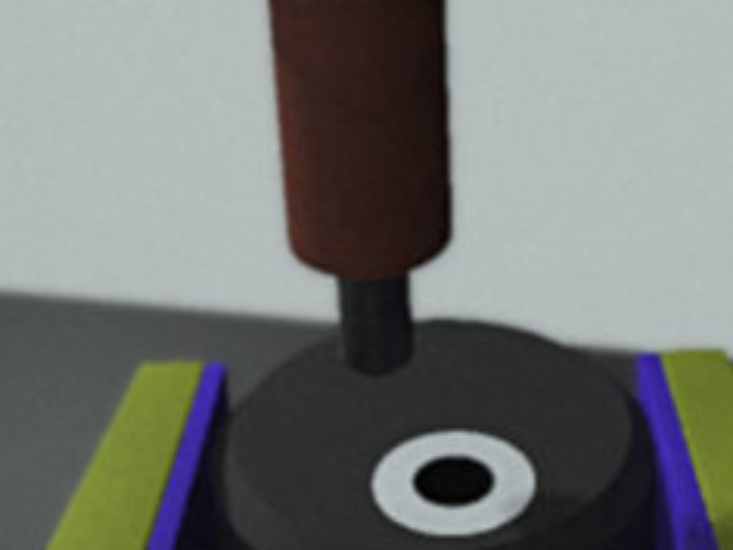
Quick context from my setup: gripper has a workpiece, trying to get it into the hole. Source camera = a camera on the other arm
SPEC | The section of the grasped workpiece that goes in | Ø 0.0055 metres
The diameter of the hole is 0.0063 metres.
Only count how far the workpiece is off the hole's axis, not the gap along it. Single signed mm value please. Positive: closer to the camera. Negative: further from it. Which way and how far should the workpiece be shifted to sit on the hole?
2.3

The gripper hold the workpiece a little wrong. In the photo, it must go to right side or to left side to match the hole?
Right side

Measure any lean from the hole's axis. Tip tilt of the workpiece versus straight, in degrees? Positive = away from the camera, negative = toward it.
+6°

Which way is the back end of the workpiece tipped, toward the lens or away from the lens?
Toward the lens

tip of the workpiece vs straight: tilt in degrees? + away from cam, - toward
+6°
